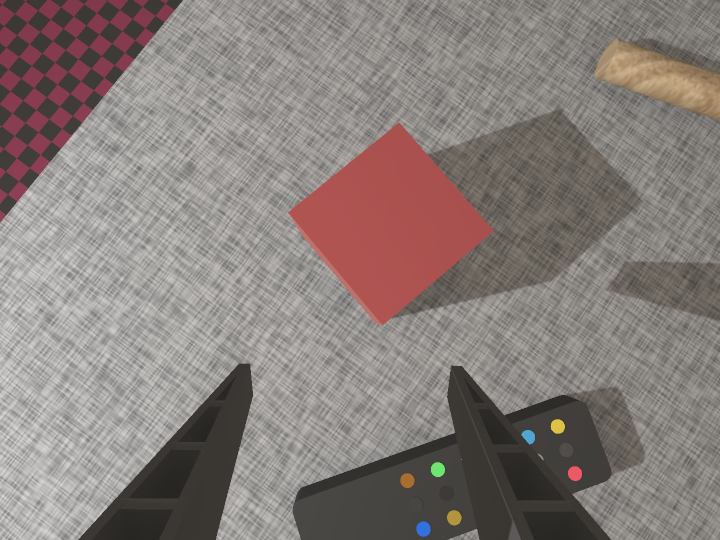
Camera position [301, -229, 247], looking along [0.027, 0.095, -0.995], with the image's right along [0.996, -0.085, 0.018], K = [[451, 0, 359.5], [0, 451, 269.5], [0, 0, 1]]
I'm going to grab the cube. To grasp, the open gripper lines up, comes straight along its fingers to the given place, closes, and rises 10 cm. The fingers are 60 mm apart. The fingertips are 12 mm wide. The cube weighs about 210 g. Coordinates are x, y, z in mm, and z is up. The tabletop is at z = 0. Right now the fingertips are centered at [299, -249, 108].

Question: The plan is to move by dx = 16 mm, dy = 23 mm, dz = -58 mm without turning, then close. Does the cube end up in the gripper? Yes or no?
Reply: No

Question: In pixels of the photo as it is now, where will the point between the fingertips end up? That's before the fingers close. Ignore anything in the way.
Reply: [382, 304]

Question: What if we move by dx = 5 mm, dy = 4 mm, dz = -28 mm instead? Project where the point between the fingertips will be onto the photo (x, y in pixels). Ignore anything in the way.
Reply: [363, 356]

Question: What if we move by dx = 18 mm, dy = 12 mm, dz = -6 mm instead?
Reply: [404, 335]
